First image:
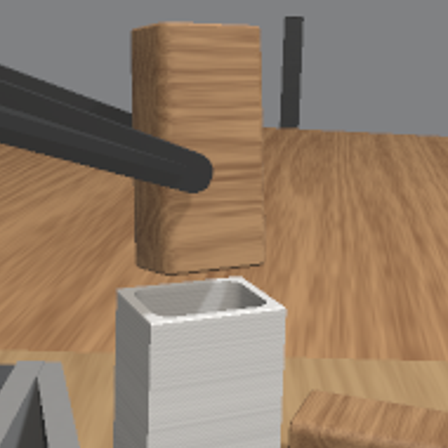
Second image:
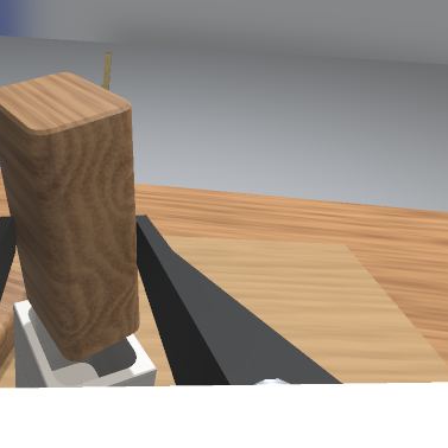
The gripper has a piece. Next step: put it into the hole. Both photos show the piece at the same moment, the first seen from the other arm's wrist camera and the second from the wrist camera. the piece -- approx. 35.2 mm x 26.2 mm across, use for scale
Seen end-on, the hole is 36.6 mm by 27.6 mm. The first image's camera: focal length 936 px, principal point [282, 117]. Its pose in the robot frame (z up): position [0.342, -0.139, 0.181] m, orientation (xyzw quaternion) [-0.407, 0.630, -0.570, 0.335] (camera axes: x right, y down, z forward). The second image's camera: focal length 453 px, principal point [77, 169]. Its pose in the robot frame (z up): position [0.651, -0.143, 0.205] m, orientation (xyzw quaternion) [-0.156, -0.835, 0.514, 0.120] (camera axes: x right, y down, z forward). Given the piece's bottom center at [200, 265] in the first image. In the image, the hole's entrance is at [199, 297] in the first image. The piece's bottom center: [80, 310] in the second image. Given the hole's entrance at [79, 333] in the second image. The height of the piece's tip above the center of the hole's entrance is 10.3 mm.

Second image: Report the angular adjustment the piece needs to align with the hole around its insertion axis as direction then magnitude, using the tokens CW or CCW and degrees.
CW 6

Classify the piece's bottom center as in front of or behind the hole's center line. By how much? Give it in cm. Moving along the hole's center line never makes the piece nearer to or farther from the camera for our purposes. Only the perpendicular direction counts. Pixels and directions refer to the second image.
0.01 cm in front

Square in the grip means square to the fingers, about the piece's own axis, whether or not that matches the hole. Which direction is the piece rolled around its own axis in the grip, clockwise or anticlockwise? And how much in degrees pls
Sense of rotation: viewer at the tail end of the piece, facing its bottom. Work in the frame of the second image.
28 degrees anticlockwise

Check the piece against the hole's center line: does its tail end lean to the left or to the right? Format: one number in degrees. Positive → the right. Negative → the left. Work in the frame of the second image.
-7

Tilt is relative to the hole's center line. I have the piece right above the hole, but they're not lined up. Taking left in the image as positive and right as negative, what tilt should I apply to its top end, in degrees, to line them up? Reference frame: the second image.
-7°

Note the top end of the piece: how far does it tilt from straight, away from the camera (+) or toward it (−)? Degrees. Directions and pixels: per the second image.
-4°
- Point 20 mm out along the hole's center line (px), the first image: [201, 234]
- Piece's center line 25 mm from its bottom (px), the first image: [198, 184]
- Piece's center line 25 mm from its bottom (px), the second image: [73, 250]
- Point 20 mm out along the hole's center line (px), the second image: [82, 286]
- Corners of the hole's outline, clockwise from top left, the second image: [24, 306], [94, 288], [142, 363], [60, 390]
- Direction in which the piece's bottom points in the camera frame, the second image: [0.09, 0.87, 0.49]
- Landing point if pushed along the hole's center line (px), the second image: [79, 333]
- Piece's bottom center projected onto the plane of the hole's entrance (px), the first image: [199, 297]
